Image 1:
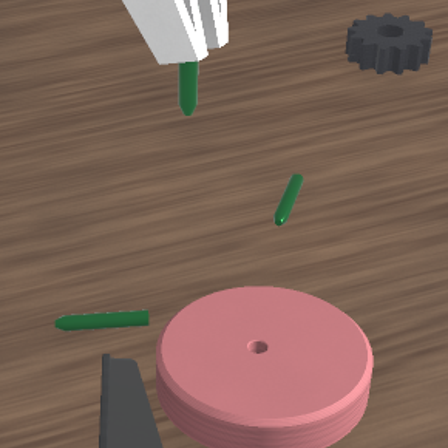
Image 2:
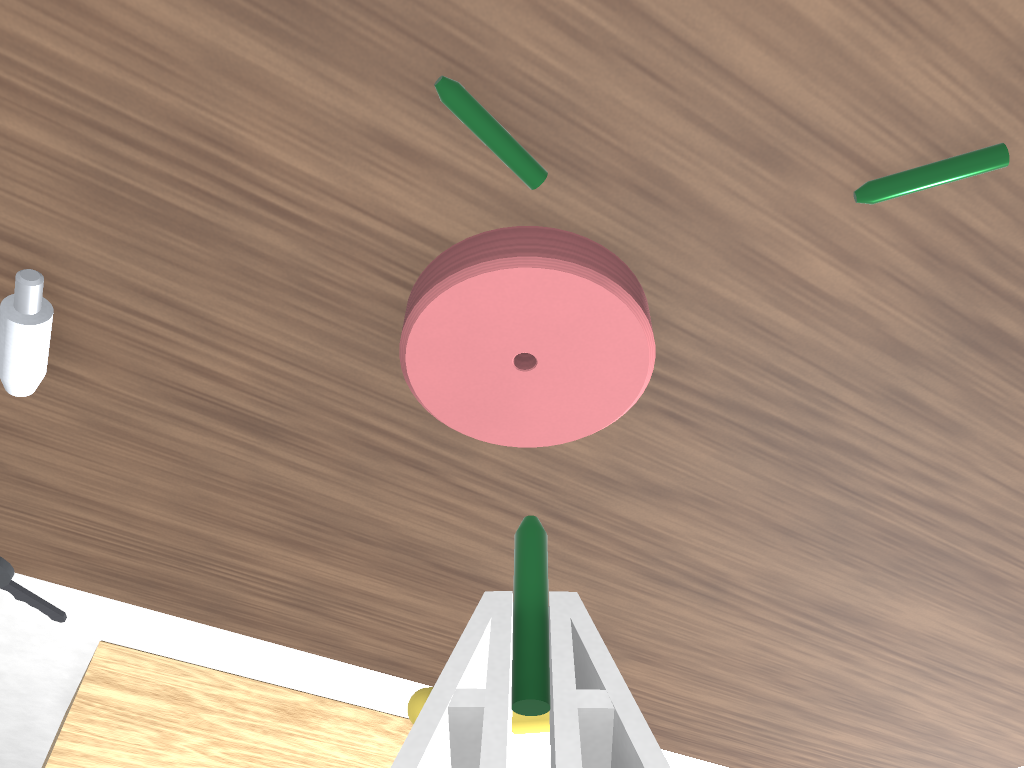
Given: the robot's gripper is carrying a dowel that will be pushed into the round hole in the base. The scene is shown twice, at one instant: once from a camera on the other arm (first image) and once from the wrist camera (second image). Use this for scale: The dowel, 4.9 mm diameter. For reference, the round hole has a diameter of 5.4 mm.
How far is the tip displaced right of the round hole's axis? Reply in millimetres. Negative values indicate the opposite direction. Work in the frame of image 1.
-20.7
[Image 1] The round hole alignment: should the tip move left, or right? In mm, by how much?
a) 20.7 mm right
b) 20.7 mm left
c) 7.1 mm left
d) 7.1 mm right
a
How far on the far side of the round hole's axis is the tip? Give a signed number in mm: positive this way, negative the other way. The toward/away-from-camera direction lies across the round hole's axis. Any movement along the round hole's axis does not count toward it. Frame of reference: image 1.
15.4
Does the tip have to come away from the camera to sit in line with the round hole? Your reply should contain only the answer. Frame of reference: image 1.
no
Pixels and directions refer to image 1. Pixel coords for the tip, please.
(187, 113)
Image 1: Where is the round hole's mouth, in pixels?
(257, 346)
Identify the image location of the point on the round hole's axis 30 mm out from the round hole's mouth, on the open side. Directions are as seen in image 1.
(263, 259)
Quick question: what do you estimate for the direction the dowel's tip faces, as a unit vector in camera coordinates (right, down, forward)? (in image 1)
[0.03, 0.75, 0.66]
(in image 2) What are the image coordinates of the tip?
(530, 520)
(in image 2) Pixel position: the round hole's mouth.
(524, 362)
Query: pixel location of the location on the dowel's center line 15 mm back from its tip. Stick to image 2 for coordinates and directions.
(530, 609)
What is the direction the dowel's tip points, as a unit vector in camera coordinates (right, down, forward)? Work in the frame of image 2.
[0.01, -0.69, 0.72]
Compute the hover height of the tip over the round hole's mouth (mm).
63.8
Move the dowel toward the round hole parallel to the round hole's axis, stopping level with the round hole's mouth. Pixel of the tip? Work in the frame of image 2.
(531, 271)
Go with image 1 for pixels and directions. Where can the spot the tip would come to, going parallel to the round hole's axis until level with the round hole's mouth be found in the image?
(186, 310)
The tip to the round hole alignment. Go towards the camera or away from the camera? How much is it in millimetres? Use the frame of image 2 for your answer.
25.8 mm away
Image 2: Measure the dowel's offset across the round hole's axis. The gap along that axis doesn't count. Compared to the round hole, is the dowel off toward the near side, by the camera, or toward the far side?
Toward the near side, 25.8 mm.
